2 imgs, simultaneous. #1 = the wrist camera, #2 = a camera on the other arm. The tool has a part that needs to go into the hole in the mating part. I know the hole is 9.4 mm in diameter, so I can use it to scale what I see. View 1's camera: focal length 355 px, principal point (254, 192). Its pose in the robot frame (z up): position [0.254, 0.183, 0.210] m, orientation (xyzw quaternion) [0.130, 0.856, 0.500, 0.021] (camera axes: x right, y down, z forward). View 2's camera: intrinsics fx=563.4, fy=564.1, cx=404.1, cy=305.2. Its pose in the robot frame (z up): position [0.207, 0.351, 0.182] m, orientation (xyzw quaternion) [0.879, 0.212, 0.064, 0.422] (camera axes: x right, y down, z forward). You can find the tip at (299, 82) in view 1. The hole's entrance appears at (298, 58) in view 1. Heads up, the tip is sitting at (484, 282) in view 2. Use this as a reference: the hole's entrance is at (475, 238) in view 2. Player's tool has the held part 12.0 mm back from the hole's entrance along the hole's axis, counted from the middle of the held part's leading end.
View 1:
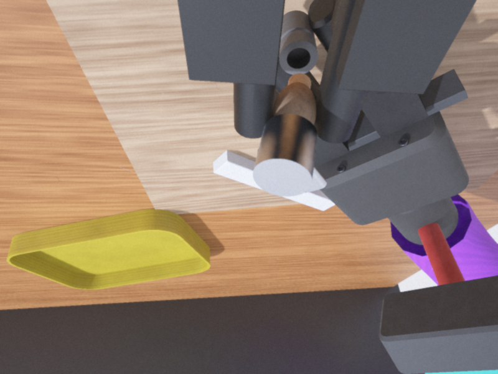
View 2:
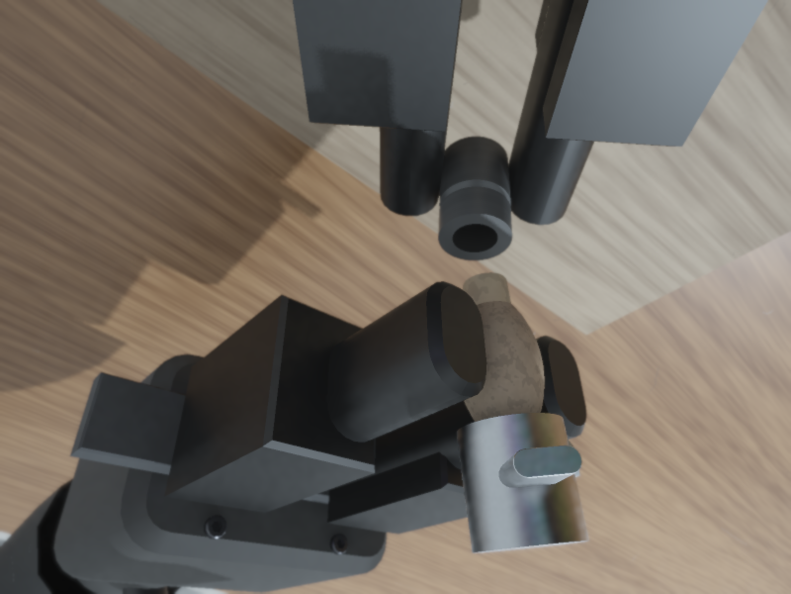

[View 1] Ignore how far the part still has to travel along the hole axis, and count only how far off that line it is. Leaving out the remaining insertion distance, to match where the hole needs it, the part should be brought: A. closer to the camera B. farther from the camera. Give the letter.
A
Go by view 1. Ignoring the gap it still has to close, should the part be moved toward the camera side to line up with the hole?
Yes
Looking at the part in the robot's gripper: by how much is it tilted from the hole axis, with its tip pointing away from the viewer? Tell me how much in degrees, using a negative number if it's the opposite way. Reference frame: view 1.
2
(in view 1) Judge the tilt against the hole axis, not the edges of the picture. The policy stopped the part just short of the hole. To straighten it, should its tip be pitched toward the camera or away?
Its tip should be pitched toward the camera.
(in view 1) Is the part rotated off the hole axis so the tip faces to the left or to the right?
right
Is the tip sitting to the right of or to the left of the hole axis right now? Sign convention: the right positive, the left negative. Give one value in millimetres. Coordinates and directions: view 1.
-0.7
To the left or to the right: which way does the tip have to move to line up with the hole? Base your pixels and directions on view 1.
right
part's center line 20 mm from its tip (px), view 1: (293, 118)
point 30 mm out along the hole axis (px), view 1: (305, 110)
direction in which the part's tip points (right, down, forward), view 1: [0.19, -0.80, 0.57]
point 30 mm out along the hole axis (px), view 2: (476, 370)
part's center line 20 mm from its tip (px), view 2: (501, 382)
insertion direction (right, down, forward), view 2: [0.06, -0.84, 0.53]
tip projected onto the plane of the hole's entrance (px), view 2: (483, 234)
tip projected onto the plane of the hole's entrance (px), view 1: (297, 63)
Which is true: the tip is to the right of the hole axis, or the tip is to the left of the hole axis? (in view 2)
right
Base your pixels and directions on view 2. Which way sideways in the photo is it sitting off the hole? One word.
right
